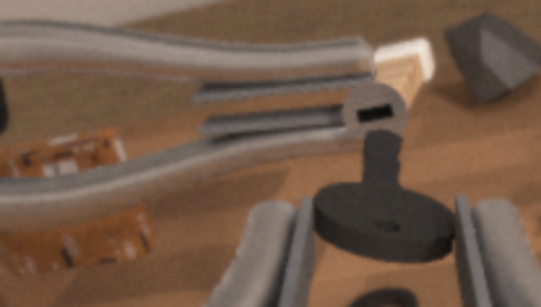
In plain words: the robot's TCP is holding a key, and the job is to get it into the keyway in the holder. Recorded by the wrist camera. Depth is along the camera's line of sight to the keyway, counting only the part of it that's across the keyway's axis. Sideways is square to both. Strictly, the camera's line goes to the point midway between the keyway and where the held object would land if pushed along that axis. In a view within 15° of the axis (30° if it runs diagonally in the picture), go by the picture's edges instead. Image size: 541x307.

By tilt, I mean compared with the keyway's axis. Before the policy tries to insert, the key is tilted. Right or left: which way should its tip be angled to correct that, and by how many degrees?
Right, 8 degrees

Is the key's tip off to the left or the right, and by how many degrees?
The left, 8°

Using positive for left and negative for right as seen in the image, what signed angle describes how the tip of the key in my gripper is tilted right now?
8°

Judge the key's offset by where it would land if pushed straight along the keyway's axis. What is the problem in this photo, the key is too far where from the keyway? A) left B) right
B

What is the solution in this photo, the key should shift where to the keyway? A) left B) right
A

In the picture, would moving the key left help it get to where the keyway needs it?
Yes

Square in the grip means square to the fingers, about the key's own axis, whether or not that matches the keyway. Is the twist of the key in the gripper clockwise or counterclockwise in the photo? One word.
clockwise

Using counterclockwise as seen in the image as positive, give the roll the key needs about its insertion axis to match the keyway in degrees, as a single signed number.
25

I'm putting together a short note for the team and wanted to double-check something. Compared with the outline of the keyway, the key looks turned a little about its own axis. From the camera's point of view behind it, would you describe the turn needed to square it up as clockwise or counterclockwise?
Counterclockwise

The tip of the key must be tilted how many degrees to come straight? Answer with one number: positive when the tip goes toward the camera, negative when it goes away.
+6°

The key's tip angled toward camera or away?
away
